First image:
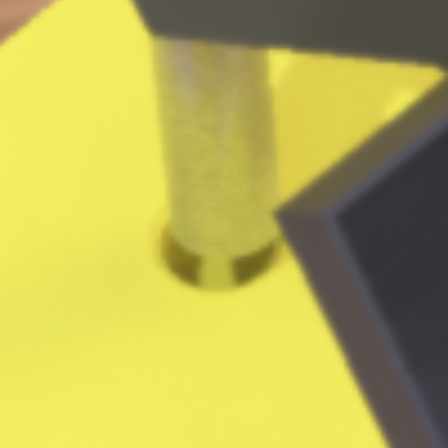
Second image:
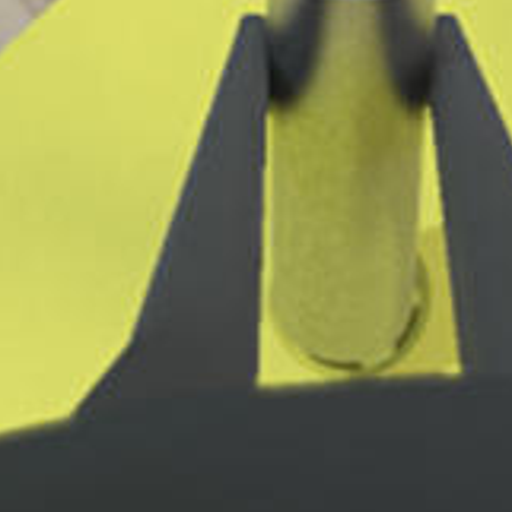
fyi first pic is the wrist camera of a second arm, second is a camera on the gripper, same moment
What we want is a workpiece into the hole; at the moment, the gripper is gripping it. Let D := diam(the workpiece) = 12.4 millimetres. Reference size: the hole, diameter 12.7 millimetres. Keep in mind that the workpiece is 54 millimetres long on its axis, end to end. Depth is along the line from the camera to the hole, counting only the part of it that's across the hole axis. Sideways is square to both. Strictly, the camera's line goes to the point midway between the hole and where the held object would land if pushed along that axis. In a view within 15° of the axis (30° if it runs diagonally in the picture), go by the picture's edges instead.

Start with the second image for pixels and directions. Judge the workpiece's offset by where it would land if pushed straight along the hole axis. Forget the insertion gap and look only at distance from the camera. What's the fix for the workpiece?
Move it away from the camera.
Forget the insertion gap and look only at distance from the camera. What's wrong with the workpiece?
Too close to the camera.
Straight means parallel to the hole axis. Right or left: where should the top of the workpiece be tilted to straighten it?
left
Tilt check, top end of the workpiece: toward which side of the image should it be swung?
Left
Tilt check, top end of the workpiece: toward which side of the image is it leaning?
Right
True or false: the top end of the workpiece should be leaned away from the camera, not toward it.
False
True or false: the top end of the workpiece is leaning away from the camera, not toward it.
True
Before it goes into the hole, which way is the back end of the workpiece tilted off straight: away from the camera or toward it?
The back end is tilted 7.9° away from the camera.
